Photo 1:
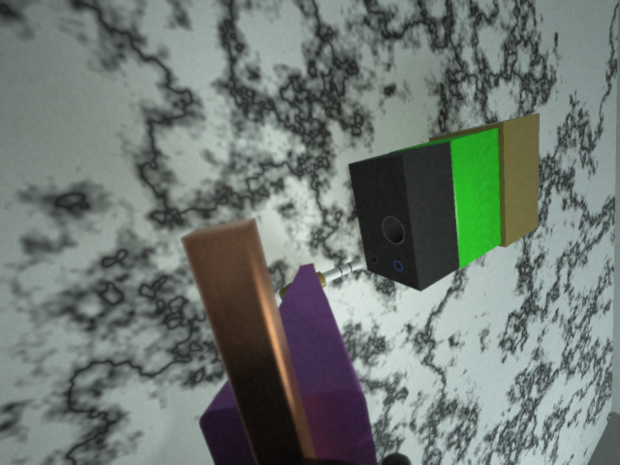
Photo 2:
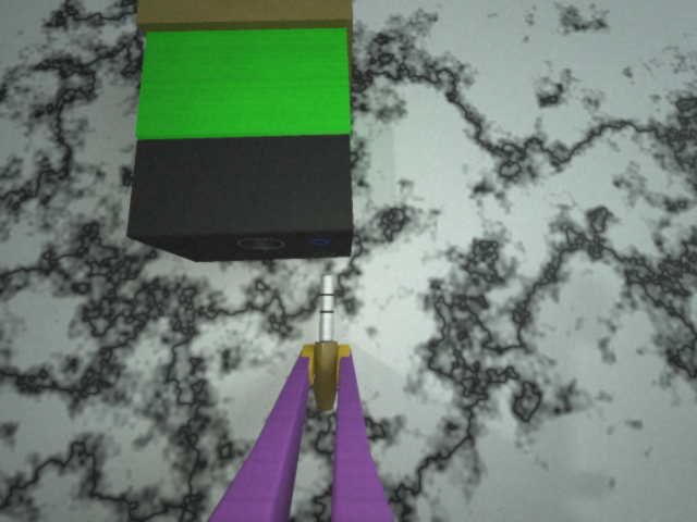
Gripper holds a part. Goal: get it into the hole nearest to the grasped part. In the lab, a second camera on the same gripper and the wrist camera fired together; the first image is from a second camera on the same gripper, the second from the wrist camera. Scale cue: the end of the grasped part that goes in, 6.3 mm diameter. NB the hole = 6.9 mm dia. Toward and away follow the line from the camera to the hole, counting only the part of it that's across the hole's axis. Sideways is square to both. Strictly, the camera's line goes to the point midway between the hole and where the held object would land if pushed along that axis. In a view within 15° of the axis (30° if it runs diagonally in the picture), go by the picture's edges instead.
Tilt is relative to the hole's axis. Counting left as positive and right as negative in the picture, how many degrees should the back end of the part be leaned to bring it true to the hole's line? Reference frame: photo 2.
-2°
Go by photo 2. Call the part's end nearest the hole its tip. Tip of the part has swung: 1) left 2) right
2
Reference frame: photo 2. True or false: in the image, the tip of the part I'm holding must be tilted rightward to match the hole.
False
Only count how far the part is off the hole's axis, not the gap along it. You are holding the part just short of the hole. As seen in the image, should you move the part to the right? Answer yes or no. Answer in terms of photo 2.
No
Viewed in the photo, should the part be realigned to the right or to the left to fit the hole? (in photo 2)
Left
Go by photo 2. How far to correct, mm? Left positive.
1.1 mm
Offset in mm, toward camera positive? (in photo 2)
-2.4 mm
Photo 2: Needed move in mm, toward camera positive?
2.4 mm
